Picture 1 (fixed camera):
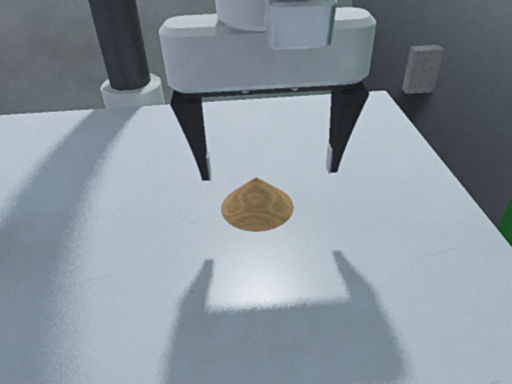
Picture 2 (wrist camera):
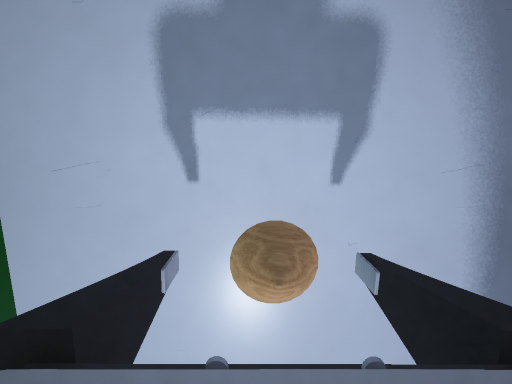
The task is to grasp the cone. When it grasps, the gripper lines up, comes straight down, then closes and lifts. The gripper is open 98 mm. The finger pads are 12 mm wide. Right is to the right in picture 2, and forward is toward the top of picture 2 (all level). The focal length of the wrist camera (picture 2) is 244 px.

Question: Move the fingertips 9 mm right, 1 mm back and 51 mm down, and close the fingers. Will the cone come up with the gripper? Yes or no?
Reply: No

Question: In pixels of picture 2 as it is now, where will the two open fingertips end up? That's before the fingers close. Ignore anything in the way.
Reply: (210, 231) and (338, 233)

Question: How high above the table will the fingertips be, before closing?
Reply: 10 mm
